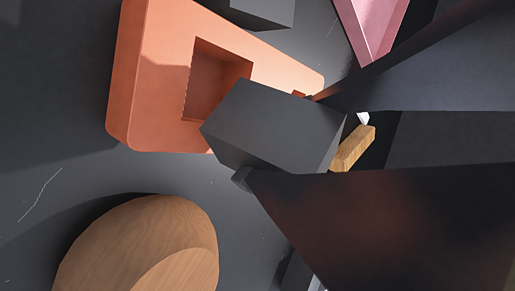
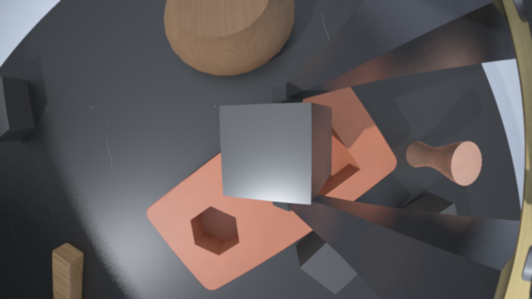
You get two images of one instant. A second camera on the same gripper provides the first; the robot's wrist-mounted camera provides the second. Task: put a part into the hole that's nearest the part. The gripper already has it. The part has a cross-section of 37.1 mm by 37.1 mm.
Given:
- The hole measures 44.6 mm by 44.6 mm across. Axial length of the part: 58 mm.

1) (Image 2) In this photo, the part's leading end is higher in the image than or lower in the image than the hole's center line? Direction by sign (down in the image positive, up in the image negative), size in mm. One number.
-14.8

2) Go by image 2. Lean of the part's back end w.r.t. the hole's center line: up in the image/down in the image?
down

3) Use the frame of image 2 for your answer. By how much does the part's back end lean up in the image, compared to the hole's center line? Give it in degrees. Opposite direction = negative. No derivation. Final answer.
-3

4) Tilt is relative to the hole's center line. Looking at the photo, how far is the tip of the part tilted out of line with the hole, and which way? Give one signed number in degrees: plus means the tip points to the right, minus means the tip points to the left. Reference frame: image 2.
20°

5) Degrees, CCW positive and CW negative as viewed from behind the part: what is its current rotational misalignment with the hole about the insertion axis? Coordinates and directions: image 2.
-36°

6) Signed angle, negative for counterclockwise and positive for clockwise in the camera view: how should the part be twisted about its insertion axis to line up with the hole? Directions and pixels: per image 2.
-36°
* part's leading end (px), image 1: (229, 122)
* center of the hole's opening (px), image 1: (220, 88)
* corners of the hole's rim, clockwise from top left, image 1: (195, 35), (253, 62), (240, 128), (180, 120)
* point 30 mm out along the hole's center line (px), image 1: (256, 93)
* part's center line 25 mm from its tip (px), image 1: (267, 139)
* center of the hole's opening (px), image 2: (314, 161)
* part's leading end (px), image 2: (300, 139)
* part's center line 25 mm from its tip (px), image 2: (287, 144)
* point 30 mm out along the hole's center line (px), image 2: (323, 168)
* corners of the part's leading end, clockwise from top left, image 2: (269, 108), (331, 107), (331, 172), (270, 169)
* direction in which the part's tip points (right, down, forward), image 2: [0.36, -0.13, 0.92]
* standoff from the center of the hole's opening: 13.6 mm
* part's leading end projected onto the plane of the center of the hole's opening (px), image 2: (298, 138)
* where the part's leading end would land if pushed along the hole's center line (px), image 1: (215, 118)

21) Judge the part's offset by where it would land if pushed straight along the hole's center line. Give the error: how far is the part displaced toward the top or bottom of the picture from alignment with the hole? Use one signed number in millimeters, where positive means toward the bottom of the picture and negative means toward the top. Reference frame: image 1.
+18.4 mm

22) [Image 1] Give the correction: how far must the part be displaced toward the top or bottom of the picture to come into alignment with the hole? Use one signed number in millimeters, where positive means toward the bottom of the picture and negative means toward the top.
-18.4 mm
